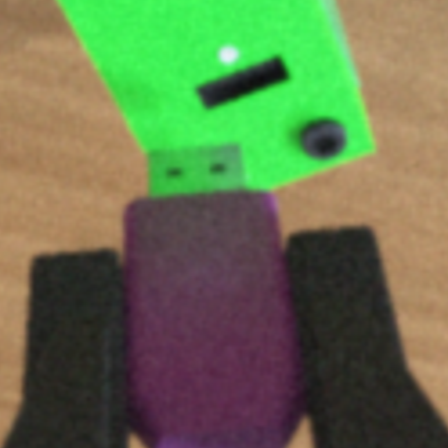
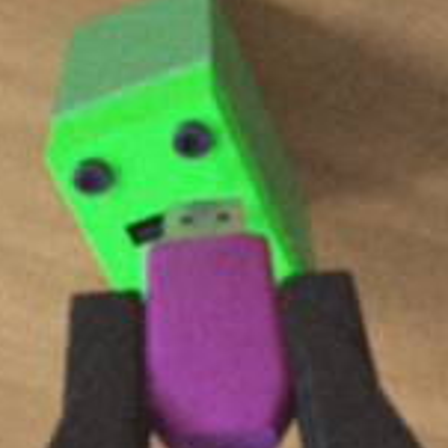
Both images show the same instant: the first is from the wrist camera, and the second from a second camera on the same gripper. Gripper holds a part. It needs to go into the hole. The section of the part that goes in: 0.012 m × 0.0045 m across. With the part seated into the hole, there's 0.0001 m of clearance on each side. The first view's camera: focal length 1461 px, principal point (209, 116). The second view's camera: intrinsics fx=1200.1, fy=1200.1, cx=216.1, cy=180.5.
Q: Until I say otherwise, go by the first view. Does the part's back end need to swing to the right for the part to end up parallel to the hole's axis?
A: Yes
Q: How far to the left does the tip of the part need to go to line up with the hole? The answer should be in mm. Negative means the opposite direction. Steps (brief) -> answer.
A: Leading end at (195, 159), hole at (242, 83)
Gap along the axis ≈ 6.6 mm
Pushed straight in, it lands at (190, 126)
Its miss has a component of 58.2 px to the left
Scale that way ≈ 7.78 px/mm
Offset = 58.2 / 7.78 = 7.5 mm
=> -7.5
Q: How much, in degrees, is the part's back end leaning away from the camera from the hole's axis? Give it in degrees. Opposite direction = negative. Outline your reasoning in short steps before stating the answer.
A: If it were straight, the part would be seen about 40° from end-on
It's seen about 35° from end-on
Its back end leans 40 - 35 = 5° nearer to the camera, so its leading end points further from the camera
=> -5
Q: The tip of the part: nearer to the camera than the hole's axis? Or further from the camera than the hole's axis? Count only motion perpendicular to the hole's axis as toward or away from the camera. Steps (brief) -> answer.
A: The first view: leading end at (195, 159), hole at (242, 83)
The second view: leading end at (204, 209), hole at (162, 224)
Let g be the gap along the axis, d the offset away from the first view's camera, and s the offset to the right in the first view
s ≈ -7.5 mm
In the first view it looks 8.2 mm out along the axis: 0.61 g + 0.79 d + 0.03 s = 8.2
In the second view it looks -2.5 mm out along the axis: 0.51 g - 0.84 d + 0.17 s = -2.5
Solving: g = 6.7 mm, d = 5.5 mm
=> Further
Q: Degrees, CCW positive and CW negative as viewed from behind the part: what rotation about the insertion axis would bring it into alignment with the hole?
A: 18°
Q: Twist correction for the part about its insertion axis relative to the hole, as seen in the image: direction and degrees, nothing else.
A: counterclockwise 18°
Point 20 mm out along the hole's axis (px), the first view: (262, 186)
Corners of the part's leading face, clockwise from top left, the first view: (146, 148), (241, 140), (243, 169), (149, 177)
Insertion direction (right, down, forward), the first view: [-0.10, -0.62, 0.78]
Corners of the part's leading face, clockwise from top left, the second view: (163, 200), (242, 194), (244, 218), (166, 224)
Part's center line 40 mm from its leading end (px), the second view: (220, 391)
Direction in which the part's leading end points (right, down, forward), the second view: [-0.06, -0.55, 0.83]
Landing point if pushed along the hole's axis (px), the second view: (203, 188)
